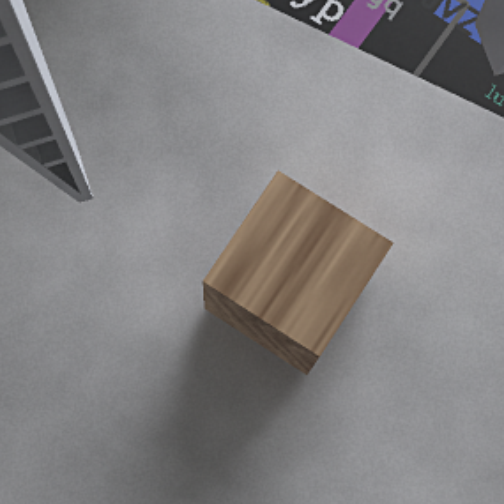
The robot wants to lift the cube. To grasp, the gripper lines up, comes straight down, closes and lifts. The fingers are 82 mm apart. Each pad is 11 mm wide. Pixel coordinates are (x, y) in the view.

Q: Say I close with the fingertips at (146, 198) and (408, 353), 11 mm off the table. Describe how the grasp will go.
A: It's held firmly, and lifts cleanly.
